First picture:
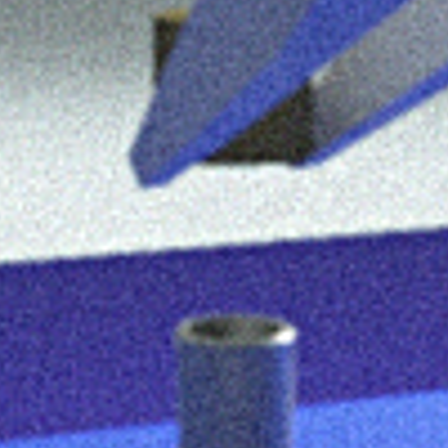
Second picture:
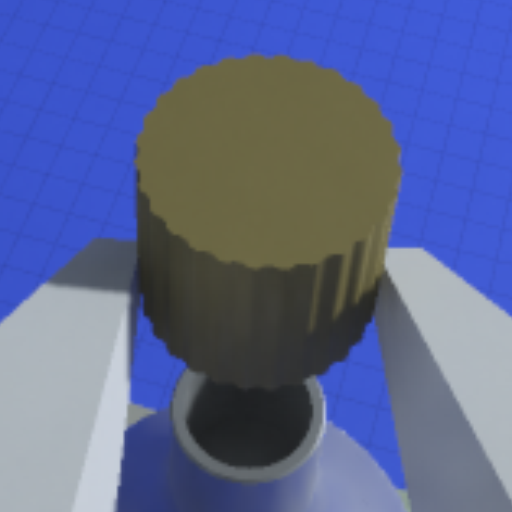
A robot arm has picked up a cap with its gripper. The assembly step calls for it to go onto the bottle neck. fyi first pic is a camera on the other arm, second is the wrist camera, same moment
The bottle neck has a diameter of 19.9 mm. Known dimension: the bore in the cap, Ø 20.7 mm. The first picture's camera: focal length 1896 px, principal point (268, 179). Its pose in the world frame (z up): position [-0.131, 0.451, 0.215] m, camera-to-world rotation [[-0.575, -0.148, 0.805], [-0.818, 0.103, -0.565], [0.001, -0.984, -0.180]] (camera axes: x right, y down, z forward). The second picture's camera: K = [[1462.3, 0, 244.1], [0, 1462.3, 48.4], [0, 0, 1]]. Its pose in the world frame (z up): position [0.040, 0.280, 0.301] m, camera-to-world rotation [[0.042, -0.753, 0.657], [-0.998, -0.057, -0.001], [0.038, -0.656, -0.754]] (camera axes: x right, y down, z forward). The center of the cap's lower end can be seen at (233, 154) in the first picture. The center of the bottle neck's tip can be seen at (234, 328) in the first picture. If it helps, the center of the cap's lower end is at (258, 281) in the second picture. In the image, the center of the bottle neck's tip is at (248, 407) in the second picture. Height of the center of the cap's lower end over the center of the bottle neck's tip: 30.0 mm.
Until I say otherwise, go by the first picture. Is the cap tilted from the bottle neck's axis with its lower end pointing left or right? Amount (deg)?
0°

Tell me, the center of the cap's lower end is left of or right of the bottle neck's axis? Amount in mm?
0 mm
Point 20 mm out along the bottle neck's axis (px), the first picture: (234, 212)
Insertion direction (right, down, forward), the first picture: [0.00, 0.98, 0.18]
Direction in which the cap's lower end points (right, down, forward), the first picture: [0.00, 0.98, 0.18]
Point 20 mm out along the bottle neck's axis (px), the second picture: (255, 326)
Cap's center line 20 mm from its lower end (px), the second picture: (267, 175)
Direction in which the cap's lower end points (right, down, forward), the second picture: [-0.04, 0.66, 0.75]
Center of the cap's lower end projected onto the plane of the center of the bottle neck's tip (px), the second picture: (247, 408)
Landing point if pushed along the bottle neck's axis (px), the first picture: (234, 329)

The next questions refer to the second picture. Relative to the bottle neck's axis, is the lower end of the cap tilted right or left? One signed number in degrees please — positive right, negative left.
0
